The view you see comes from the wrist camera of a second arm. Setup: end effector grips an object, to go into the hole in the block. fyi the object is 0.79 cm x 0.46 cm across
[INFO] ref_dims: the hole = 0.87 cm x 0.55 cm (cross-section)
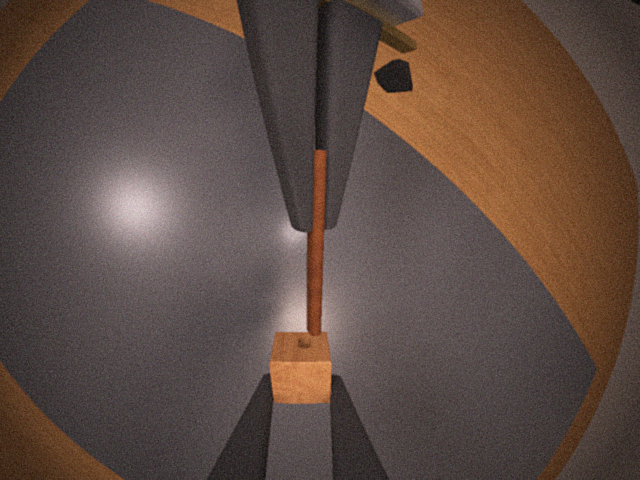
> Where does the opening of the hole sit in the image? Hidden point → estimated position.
(304,342)
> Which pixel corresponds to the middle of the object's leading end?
(313,330)
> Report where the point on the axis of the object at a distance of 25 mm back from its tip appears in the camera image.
(314,273)
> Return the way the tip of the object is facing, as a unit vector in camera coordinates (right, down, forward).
[-0.02, 0.97, 0.25]
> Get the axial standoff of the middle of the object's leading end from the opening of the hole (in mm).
6.1
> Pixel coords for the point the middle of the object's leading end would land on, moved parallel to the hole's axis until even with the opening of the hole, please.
(313,343)
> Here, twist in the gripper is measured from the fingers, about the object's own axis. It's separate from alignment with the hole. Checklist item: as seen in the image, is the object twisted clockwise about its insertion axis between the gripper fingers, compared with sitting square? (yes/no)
Yes
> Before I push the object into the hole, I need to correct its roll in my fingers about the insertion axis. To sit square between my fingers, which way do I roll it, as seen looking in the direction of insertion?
Counterclockwise
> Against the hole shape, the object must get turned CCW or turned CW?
CW
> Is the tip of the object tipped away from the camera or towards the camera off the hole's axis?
Away
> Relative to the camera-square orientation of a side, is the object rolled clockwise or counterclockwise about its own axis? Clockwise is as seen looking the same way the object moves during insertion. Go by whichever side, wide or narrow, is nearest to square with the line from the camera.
Counterclockwise
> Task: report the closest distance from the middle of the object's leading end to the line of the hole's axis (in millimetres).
3.8
